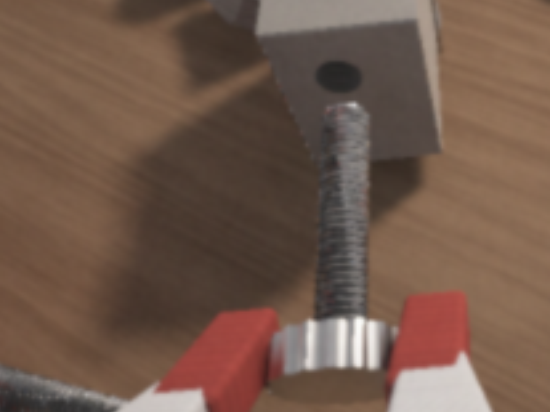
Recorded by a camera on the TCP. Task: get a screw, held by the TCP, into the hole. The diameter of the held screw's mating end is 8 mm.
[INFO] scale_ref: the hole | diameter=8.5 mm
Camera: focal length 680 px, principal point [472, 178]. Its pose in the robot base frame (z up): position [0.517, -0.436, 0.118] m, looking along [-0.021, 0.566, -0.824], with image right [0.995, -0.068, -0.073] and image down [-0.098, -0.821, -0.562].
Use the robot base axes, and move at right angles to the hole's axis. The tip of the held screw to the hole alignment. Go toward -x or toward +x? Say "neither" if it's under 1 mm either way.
-x

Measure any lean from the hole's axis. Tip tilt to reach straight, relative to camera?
3° away from the camera.

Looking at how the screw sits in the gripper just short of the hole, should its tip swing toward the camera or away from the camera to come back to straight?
Its tip should swing 3° away from the camera.

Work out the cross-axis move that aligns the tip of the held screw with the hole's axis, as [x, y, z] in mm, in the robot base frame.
[-2.2, 0.0, -2.1]

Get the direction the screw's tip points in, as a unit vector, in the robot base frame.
[0.00, 1.00, 0.05]

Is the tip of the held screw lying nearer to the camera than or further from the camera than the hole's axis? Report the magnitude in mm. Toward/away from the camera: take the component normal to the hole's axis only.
2.6 mm nearer

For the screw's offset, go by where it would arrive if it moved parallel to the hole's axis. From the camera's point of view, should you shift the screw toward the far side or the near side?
The far side

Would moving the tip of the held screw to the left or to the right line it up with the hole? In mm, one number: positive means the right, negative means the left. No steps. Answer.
-1.6

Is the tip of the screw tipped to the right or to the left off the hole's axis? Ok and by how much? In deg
1 degree left

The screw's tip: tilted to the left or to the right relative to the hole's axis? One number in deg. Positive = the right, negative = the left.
-1

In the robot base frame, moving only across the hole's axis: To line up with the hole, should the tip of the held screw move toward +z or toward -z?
-z
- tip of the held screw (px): [346, 116]
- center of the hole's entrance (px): [339, 77]
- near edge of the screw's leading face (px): [347, 102]
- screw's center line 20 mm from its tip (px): [343, 221]
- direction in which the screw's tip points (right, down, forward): [-0.07, -0.85, 0.52]
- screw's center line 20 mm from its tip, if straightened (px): [341, 218]
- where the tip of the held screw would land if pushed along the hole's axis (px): [348, 68]
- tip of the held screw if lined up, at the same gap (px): [336, 125]
